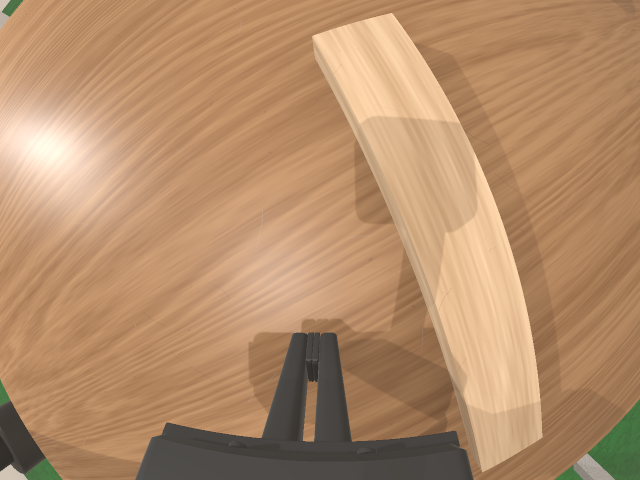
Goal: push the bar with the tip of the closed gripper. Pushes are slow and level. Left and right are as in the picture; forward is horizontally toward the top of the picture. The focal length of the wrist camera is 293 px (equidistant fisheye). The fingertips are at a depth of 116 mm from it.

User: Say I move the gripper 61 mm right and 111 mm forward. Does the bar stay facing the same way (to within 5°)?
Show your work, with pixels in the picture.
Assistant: The push goes from (315, 343) to (452, 86).
In the picture, it goes mostly up.
The center of mass is at (463, 265).
The push's line passes left of the center of mass.
Pushing up, left of the center of mass, turns it clockwise.
Answer: No.

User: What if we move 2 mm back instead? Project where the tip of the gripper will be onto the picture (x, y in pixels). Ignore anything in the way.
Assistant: (315, 348)

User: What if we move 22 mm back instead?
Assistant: (315, 389)

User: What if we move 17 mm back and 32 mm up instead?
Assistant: (308, 422)

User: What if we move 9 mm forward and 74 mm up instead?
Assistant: (283, 447)

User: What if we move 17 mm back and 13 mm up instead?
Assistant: (312, 395)
